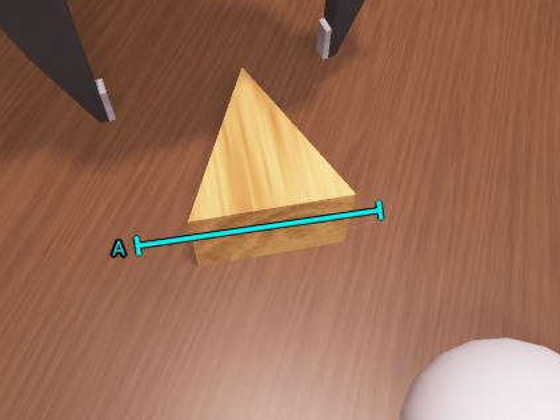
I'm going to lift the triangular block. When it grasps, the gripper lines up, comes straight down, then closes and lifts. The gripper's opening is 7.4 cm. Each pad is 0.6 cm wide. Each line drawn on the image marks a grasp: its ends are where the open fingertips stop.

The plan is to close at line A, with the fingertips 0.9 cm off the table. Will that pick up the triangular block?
Yes
